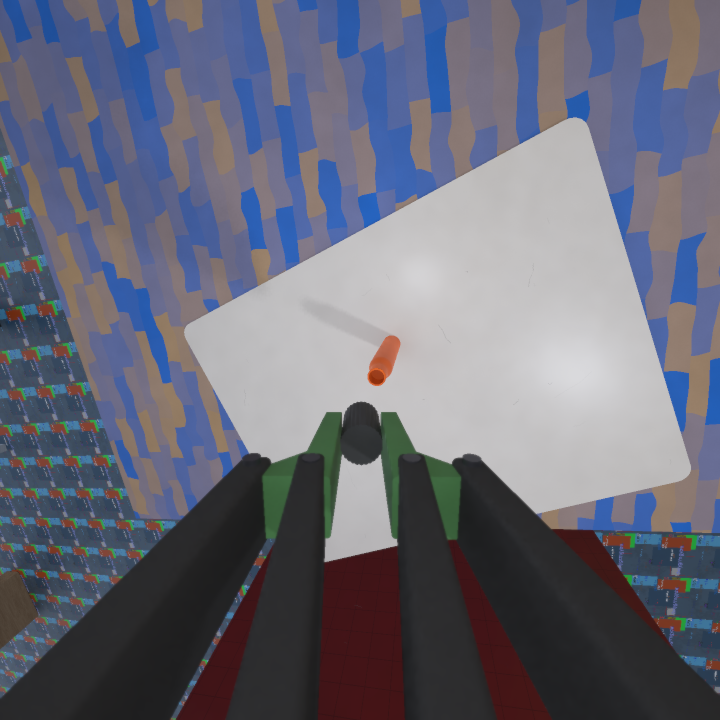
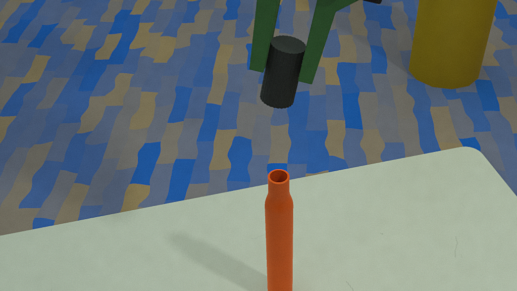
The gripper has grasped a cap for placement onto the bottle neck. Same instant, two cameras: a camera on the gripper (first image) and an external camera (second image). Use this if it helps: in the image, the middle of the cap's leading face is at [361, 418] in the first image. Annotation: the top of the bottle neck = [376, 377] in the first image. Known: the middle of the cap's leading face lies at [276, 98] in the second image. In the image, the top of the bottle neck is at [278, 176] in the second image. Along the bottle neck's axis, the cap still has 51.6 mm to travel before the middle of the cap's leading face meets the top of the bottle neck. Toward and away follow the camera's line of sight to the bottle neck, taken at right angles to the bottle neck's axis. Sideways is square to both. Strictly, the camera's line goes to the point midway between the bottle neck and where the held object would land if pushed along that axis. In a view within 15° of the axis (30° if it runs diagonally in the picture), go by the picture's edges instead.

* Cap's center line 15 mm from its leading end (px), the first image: [361, 431]
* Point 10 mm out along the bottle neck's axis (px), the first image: [374, 382]
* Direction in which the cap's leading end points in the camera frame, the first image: [0.01, -0.18, 0.98]
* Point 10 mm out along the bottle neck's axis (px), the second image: [278, 161]
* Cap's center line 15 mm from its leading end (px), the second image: [282, 70]
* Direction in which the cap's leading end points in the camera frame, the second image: [-0.16, 0.78, 0.61]
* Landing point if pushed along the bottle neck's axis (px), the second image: [277, 180]
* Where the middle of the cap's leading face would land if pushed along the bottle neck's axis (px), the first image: [376, 382]
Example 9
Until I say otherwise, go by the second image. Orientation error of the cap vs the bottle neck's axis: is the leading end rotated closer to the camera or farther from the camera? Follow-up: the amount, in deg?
3 deg closer
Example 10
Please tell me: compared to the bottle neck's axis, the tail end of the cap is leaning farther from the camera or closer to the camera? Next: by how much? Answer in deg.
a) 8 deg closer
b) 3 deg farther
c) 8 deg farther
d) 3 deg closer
b
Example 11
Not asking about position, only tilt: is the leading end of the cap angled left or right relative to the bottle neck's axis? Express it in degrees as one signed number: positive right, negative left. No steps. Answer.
-11
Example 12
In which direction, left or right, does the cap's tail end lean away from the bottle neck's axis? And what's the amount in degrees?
11 deg right
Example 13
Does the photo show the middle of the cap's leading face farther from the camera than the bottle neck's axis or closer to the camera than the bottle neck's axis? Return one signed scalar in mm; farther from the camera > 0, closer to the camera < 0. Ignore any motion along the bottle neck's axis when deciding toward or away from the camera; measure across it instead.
-3.3
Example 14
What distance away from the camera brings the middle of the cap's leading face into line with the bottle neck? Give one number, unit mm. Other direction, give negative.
+3.3
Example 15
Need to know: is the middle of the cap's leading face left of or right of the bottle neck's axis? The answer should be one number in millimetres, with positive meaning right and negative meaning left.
-0.4
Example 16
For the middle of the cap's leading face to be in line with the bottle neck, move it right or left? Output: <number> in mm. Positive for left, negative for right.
-0.4
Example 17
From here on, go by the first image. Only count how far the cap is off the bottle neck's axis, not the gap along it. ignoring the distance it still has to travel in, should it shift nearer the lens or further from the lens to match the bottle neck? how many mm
nearer the lens, 3.0 mm
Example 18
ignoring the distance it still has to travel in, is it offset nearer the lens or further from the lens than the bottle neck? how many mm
further from the lens, 3.0 mm
